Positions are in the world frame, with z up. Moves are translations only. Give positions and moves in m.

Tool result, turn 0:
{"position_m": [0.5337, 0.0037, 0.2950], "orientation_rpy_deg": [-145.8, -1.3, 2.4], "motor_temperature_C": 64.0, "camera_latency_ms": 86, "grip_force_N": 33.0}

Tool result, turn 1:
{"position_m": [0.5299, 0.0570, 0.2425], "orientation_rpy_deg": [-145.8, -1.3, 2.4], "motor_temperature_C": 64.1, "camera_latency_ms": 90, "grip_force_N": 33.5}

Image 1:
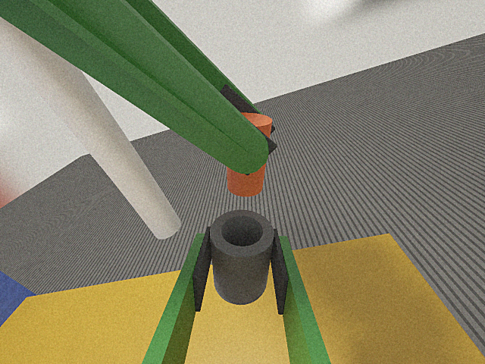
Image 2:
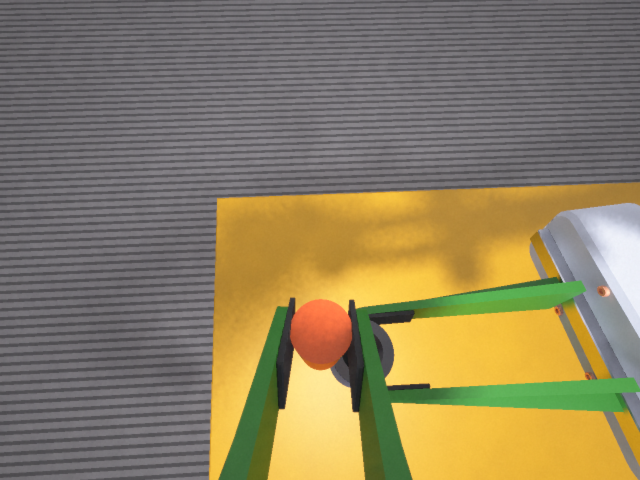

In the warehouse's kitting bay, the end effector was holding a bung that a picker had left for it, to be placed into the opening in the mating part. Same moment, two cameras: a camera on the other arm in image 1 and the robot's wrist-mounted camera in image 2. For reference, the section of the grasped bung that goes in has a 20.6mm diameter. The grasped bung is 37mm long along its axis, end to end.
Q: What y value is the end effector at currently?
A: 0.0570
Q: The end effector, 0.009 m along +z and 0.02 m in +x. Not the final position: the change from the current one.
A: [0.0200, 0.0000, 0.0090]
